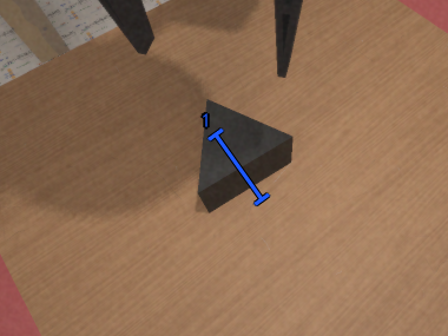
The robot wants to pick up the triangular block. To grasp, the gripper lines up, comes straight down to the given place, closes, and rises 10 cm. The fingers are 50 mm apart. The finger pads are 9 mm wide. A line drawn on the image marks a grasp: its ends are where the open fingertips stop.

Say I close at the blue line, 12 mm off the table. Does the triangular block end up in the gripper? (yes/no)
no
